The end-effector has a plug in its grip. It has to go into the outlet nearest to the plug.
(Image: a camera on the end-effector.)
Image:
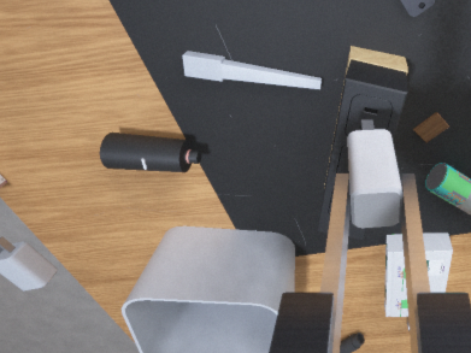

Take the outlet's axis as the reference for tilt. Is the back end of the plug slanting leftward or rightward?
It slants rightward.
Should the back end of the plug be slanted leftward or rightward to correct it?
It should be slanted leftward.
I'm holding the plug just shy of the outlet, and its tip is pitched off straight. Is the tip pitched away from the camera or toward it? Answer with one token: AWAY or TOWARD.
TOWARD
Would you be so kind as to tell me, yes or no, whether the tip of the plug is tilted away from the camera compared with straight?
No
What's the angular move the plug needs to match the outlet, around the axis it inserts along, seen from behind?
13 degrees clockwise
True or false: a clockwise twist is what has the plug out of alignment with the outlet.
False
